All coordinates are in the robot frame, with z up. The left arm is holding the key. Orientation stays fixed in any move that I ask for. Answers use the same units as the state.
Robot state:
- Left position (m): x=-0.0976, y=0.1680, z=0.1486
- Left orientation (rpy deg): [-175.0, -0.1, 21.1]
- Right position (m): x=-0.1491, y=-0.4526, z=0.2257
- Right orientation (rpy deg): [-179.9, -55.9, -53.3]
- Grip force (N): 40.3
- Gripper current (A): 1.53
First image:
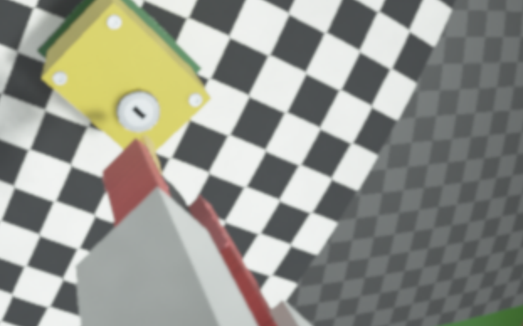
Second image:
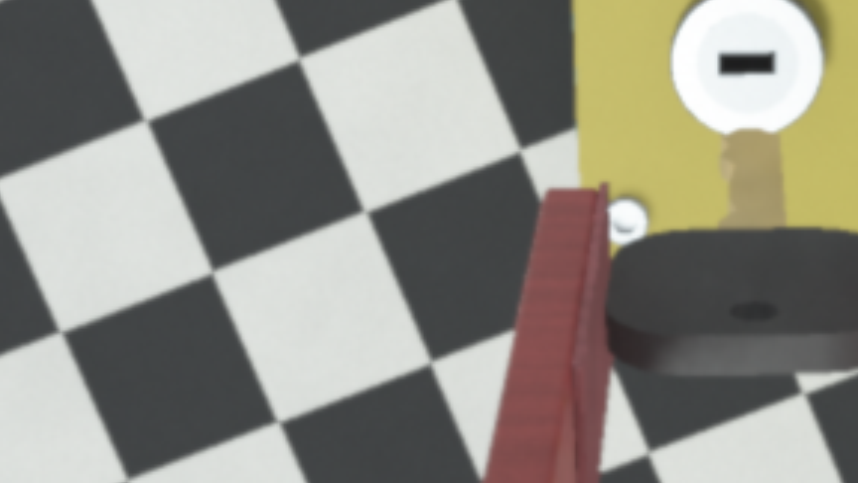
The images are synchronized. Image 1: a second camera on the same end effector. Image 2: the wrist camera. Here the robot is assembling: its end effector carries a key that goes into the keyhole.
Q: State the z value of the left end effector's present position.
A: 0.1486 m
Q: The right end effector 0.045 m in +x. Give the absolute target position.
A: x=-0.1041, y=-0.4526, z=0.2257
